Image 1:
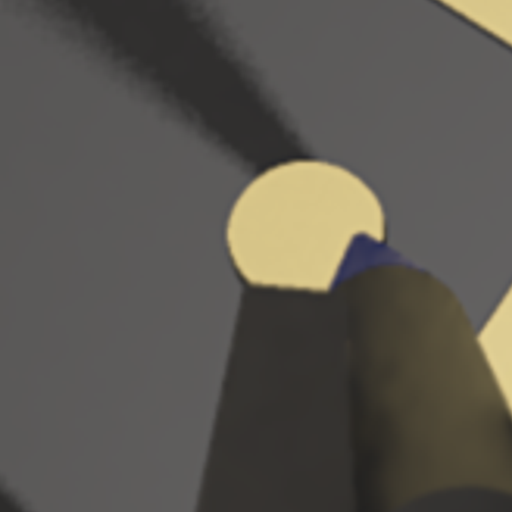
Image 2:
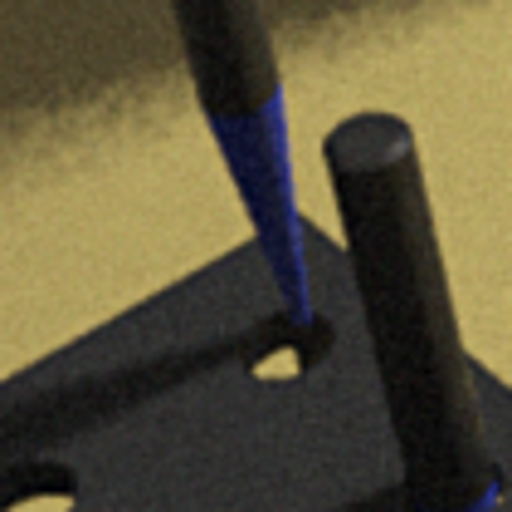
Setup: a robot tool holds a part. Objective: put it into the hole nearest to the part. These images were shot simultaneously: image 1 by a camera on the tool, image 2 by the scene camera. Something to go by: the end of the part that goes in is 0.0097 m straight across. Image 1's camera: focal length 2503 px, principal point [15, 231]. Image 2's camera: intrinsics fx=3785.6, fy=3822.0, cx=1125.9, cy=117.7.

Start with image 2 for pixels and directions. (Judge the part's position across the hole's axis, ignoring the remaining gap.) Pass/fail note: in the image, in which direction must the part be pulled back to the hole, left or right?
Left
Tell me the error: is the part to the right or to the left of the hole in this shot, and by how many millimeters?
To the right, 3 millimeters
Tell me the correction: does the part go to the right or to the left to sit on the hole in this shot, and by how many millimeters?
To the left, 3 millimeters
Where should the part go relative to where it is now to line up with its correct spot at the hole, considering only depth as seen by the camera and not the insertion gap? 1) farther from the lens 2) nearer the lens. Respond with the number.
2
